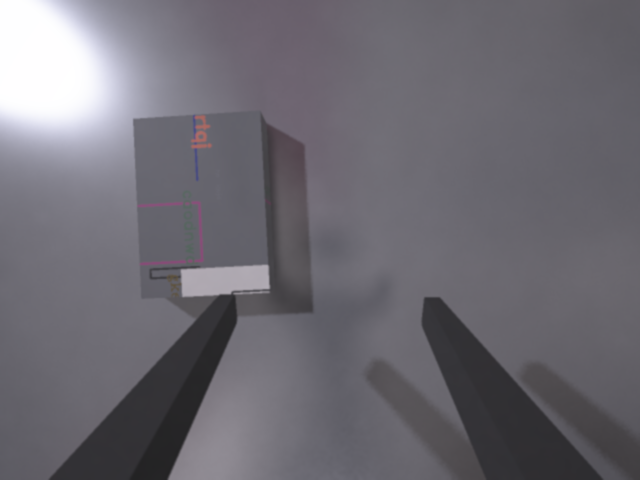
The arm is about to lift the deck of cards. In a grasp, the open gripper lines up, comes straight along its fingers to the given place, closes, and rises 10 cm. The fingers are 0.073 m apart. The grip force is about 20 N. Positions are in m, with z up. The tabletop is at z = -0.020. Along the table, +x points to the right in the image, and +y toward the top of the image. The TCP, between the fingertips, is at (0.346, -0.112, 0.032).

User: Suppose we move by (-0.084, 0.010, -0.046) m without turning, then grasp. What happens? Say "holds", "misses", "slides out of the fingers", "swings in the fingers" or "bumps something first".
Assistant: bumps something first

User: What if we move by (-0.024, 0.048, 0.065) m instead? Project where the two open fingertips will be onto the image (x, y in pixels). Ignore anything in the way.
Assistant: (45, 135) and (387, 136)

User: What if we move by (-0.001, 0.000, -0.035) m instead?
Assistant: (252, 294) and (401, 296)
